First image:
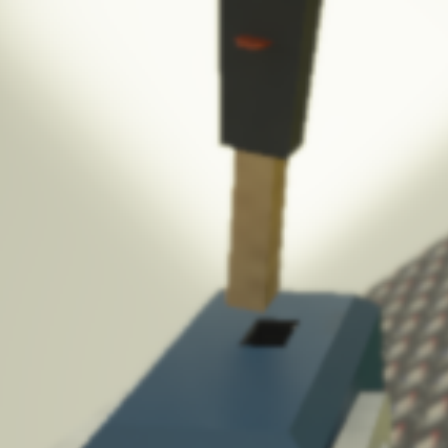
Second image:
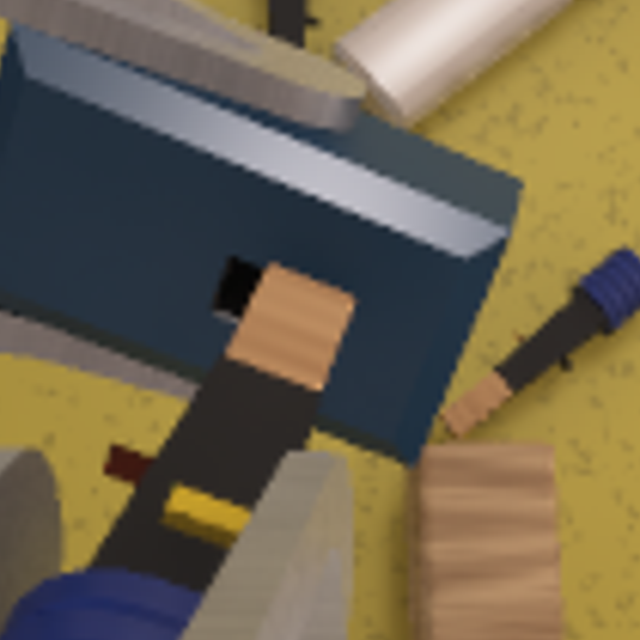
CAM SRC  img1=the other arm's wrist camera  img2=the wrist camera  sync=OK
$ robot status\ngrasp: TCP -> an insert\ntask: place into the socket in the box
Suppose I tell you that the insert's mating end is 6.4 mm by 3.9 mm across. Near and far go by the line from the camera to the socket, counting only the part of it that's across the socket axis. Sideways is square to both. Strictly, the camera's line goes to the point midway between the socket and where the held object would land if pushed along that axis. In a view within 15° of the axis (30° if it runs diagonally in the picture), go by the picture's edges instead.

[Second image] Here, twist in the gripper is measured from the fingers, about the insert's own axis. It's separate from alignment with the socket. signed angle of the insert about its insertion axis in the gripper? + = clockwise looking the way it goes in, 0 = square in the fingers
+22°
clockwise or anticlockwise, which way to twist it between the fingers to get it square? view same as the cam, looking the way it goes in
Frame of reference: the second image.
anticlockwise
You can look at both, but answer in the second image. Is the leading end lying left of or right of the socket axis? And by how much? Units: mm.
2.3 mm right
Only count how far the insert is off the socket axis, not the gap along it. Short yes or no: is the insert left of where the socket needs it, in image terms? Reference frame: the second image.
No
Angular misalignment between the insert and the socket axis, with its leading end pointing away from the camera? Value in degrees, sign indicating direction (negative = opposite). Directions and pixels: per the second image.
-9
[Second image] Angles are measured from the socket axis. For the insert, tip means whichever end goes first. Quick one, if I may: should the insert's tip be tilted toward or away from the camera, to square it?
Away
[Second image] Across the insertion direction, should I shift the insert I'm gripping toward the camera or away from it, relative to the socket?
I should shift it away from the camera.
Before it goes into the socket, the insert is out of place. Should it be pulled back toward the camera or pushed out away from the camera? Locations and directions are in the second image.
Pushed out
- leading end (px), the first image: (253, 298)
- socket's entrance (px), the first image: (270, 332)
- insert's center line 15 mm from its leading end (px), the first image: (262, 151)
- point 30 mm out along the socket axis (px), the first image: (233, 6)
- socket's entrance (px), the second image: (266, 302)
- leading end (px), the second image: (305, 301)
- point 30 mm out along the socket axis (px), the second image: (166, 466)
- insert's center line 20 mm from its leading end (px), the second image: (240, 451)
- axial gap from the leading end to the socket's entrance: 2.5 mm
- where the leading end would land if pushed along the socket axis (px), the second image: (311, 290)
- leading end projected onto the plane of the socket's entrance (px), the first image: (256, 321)
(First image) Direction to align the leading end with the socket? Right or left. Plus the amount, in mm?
1.3 mm right
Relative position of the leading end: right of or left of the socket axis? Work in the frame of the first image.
left
